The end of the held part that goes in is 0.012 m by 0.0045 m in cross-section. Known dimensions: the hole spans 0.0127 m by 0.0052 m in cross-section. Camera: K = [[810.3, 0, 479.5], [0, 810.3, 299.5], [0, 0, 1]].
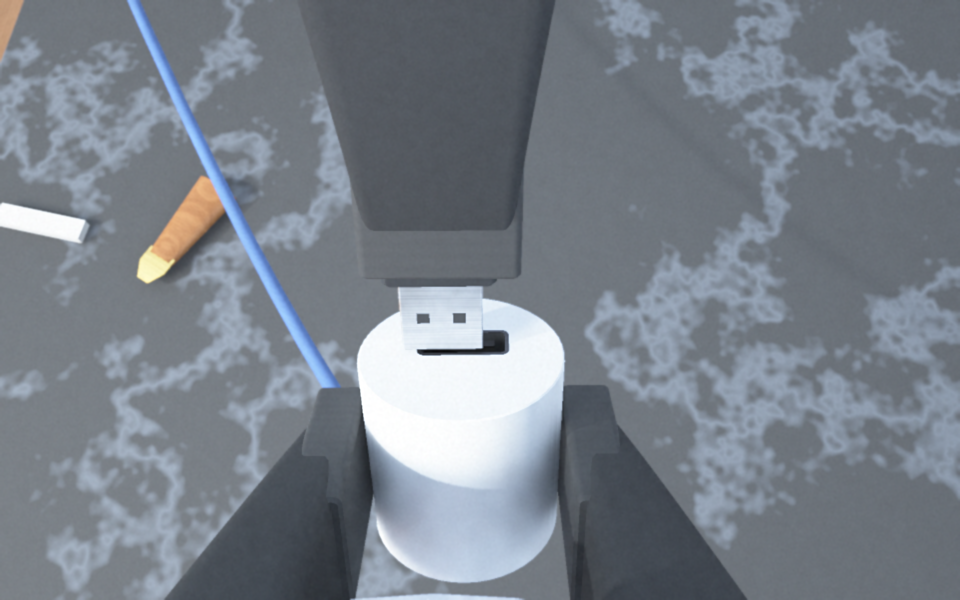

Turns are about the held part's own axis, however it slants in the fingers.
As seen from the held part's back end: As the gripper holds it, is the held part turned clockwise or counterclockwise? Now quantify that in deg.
0°
